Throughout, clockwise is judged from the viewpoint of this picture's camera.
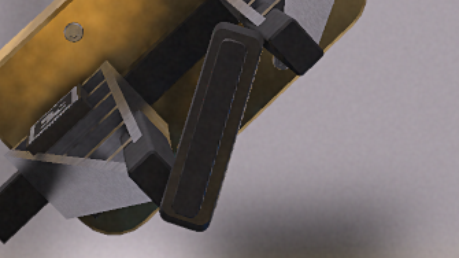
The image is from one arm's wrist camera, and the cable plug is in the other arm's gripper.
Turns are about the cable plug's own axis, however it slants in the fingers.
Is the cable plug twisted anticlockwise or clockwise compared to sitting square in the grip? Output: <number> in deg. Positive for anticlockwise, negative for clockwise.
30
